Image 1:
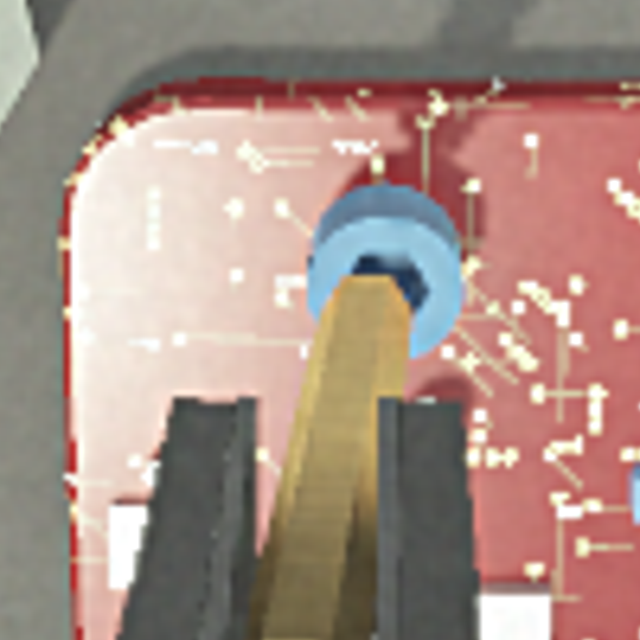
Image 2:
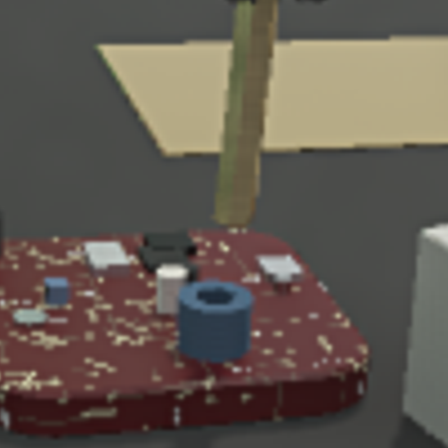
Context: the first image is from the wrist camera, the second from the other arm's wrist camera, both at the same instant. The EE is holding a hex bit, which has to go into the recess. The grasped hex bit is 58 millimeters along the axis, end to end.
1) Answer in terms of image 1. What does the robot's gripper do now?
Swing the hex bit's tail end 3.0° right, pivoting on its leading end. Shift the hex bit 1.3 mm right and 3.3 mm to the far side. Then slide it straight in.
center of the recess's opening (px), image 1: (384, 290)
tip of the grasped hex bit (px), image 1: (367, 311)
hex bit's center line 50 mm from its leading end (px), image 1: (308, 629)
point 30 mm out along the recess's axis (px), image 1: (385, 439)
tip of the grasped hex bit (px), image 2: (233, 221)
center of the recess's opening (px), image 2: (215, 296)
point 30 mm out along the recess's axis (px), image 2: (224, 119)
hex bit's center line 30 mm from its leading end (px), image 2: (253, 37)
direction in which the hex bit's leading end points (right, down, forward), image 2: [-0.12, 0.97, 0.22]
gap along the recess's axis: 14.2 mm
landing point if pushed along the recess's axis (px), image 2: (228, 304)
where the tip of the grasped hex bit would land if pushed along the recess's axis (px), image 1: (368, 249)
